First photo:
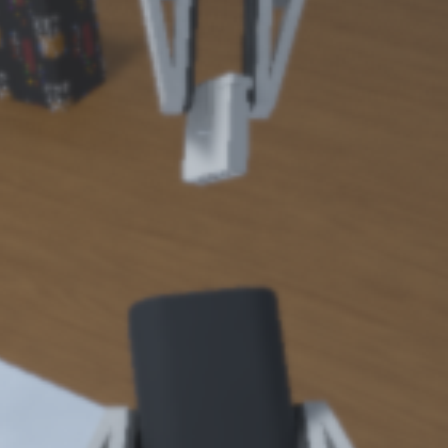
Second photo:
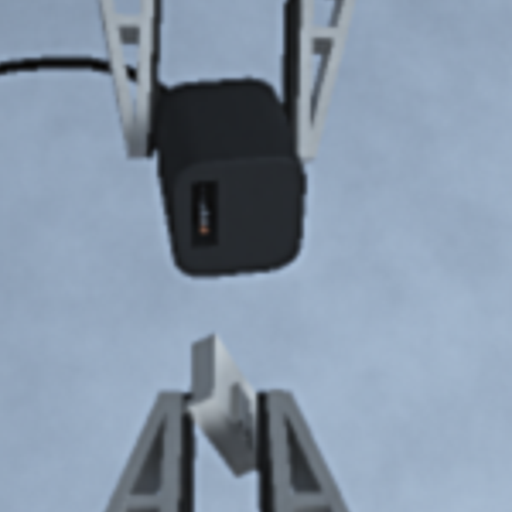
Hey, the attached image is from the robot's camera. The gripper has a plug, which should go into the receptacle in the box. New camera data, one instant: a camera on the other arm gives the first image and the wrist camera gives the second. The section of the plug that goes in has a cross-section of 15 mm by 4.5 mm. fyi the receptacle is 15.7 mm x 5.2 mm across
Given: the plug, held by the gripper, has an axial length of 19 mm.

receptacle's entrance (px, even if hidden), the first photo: [236, 303]
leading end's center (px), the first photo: [214, 177]
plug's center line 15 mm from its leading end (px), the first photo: [217, 103]
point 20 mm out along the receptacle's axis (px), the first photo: [222, 196]
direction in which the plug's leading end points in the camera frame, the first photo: [-0.04, 1.00, 0.05]
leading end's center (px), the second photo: [224, 368]
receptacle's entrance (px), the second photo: [204, 214]
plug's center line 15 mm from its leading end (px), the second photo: [225, 424]
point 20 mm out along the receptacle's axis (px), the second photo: [221, 288]
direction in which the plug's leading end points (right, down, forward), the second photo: [-0.02, -0.60, 0.80]
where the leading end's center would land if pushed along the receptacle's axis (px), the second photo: [202, 260]
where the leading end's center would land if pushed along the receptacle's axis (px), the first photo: [233, 318]
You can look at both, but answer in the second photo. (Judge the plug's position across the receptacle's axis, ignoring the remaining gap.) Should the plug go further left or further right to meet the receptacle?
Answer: right
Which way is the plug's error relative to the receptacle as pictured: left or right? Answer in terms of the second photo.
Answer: Left
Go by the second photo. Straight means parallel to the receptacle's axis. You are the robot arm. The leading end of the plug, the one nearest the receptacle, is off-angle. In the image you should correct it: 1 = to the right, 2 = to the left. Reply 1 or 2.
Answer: 2
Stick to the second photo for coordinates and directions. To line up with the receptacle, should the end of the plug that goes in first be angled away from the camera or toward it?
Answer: toward
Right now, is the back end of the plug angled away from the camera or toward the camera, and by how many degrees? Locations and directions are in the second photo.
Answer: Toward the camera, 12.4 degrees
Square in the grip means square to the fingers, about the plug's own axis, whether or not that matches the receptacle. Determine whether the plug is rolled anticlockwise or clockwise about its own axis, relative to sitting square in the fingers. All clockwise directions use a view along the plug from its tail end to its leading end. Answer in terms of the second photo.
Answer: anticlockwise
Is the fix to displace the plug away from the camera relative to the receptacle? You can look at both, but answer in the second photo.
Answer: No
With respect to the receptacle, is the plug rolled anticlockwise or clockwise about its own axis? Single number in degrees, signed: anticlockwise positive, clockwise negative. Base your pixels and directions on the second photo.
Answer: 28.2
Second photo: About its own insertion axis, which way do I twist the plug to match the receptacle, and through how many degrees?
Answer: Clockwise, through 28.2 degrees.
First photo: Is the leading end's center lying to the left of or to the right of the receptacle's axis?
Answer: left
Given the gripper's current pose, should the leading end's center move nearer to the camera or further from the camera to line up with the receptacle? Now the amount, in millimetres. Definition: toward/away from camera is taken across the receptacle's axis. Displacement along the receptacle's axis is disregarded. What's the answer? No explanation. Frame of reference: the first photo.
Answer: nearer, 11 mm
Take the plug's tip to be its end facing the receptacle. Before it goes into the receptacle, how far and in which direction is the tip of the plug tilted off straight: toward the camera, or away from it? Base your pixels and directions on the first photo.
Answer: 10.0° away from the camera
